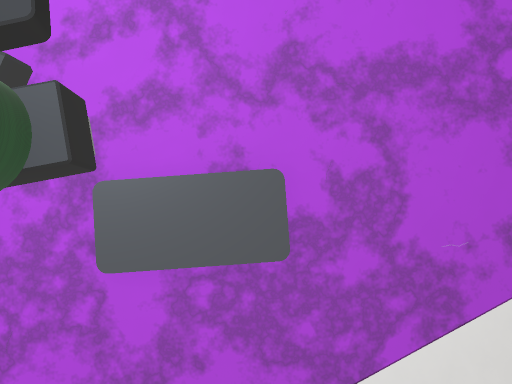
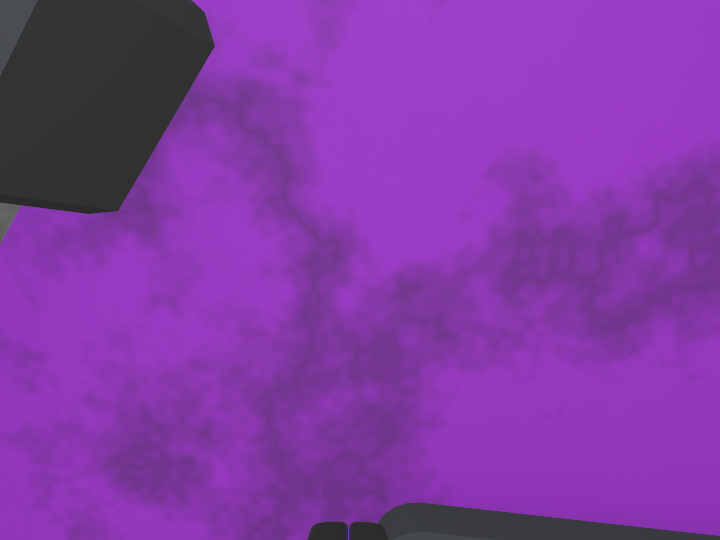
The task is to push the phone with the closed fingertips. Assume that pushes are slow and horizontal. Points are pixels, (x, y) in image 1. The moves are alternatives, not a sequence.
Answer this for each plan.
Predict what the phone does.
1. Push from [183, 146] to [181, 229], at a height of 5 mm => It slides, and turns counterclockwise by about 15° (seen from above).
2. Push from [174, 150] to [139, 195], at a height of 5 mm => It slides, and turns counterclockwise by about 15° (seen from above).
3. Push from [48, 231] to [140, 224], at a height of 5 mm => It slides along with almost no turn.
